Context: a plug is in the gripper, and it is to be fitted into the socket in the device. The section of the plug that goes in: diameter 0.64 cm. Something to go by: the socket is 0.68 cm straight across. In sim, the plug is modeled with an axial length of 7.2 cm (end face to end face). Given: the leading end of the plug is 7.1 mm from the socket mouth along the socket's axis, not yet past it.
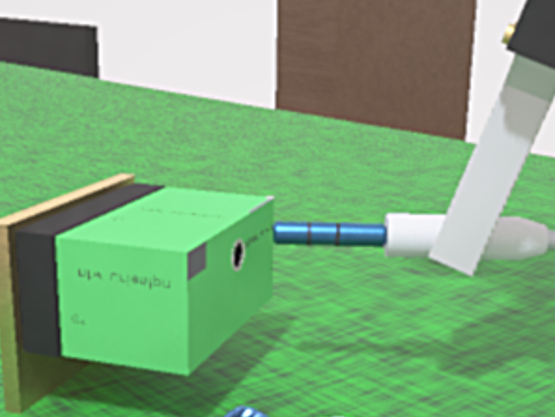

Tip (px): (273, 232)
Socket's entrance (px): (237, 254)
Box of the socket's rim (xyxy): [233, 242, 242, 267]
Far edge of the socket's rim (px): (242, 255)
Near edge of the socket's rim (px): (233, 254)
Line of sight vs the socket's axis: 70°
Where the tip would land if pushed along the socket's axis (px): (247, 230)
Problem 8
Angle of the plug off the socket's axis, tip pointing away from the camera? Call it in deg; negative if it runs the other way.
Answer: -17
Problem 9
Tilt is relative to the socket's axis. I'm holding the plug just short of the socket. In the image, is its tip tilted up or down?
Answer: Down
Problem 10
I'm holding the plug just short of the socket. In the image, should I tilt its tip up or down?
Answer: Up
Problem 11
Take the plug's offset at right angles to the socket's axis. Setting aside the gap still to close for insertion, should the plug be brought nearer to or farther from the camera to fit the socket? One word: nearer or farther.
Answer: nearer
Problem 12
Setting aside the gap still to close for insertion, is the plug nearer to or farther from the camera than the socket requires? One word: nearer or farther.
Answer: farther
